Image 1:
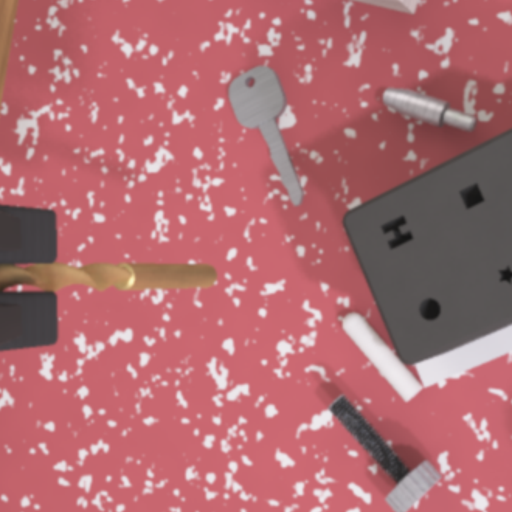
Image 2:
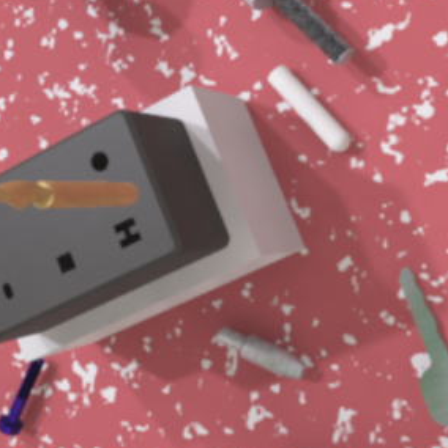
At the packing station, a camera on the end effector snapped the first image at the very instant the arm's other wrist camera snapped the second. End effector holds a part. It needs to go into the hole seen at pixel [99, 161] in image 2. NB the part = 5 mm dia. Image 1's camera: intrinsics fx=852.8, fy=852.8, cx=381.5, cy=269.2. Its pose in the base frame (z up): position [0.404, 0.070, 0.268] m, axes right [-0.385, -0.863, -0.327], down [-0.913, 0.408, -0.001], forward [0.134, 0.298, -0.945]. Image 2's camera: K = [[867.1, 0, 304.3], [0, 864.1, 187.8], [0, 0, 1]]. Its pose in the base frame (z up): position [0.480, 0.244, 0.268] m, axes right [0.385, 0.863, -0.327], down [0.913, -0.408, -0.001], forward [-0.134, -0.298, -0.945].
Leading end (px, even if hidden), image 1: [207, 275]
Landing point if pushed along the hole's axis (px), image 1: [298, 274]
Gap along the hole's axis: 45.9 mm
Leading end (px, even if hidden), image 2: [128, 194]
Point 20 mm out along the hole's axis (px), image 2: [56, 159]
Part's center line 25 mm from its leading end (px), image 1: [138, 276]
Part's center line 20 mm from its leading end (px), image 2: [73, 194]
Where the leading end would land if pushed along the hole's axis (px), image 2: [220, 193]
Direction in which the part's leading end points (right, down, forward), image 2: [0.33, 0.00, 0.95]

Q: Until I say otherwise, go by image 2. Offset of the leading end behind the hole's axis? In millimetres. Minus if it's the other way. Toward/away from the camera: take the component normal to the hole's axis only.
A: -36.4

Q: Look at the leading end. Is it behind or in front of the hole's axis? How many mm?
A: 36.4 mm in front
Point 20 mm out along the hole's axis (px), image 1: [406, 313]
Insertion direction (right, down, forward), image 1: [0.33, 0.00, 0.95]
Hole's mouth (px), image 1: [429, 309]
